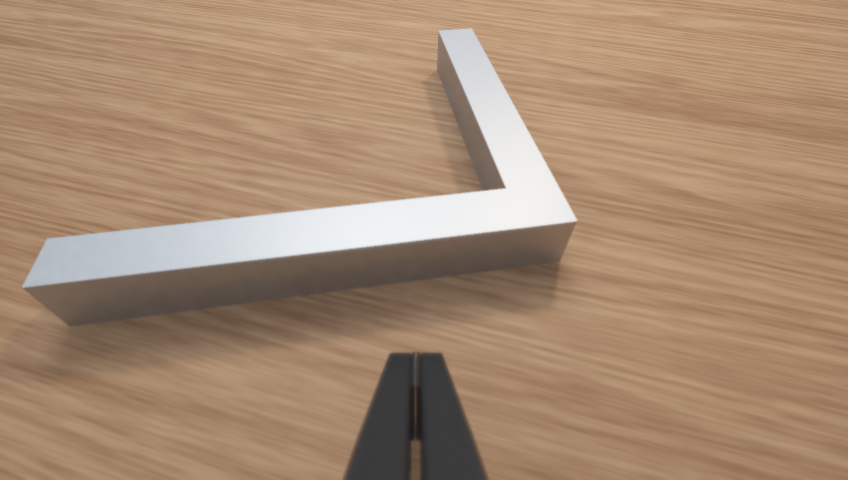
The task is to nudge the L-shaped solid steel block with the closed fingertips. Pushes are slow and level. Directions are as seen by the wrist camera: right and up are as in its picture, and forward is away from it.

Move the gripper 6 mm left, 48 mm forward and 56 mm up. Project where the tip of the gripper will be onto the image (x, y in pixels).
(402, 176)

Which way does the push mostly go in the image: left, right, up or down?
up

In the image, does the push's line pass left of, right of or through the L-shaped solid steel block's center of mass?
Through it

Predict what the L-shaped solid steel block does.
It slides along with almost no turn.
